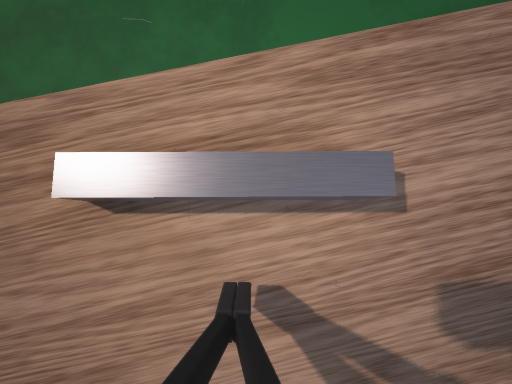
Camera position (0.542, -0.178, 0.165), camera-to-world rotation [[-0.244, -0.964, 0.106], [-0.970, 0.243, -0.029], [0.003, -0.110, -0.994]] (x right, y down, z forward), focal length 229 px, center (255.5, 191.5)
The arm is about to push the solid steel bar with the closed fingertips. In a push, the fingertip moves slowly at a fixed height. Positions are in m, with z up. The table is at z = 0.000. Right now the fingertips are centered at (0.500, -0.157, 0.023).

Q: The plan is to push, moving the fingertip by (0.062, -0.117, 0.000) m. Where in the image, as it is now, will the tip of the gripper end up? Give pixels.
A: (392, 149)

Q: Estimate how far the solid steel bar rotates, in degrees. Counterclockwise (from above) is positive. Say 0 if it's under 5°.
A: 15

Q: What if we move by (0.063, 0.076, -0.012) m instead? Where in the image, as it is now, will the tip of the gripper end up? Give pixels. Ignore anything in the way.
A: (104, 222)

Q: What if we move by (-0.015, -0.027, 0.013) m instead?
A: (290, 318)
